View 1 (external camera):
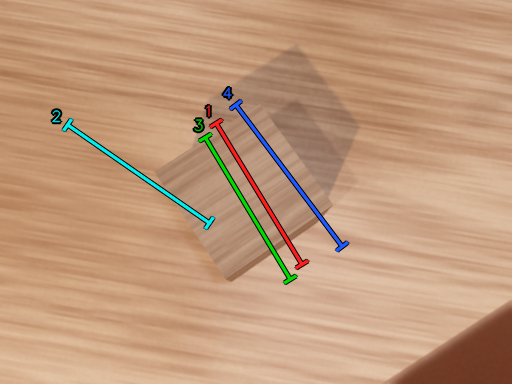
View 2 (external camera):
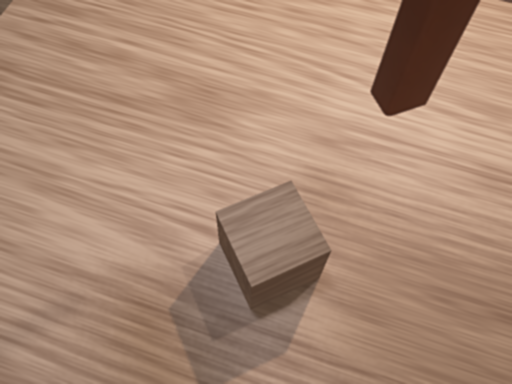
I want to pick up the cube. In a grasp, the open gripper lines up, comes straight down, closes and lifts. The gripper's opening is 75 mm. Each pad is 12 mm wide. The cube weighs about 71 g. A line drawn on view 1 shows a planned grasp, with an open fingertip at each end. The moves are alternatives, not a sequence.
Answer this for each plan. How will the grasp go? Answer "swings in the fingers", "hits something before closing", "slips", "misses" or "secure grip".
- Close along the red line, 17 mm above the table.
secure grip
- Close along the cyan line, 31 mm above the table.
hits something before closing
